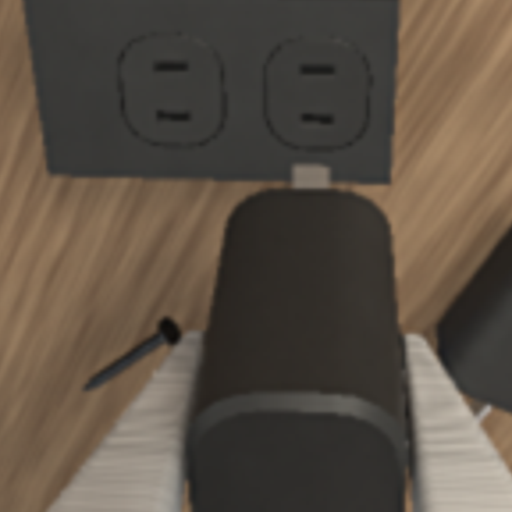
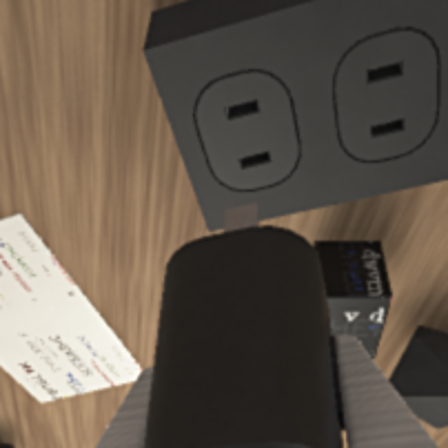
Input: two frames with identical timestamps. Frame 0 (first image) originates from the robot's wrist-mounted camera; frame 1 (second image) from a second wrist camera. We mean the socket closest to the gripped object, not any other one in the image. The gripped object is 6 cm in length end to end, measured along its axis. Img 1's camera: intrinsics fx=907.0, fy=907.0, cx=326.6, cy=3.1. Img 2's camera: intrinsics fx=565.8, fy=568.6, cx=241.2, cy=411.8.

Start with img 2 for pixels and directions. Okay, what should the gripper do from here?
It's lined up and straight, so slide it straight in.
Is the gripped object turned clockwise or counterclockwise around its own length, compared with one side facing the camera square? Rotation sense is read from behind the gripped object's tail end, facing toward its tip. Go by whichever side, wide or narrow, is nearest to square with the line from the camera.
counterclockwise
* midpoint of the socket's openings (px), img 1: (317, 95)
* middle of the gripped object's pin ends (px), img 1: (311, 196)
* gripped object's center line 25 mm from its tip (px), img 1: (306, 292)
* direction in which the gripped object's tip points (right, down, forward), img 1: [0.02, -0.42, 0.91]
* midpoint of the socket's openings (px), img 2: (248, 136)
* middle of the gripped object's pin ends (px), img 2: (249, 234)
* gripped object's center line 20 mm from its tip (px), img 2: (249, 306)
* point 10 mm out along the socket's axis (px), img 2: (249, 159)
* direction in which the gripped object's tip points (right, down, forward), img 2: [0.01, -0.82, 0.57]
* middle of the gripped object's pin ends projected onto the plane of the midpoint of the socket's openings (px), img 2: (248, 137)
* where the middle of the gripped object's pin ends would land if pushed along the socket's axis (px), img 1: (318, 94)
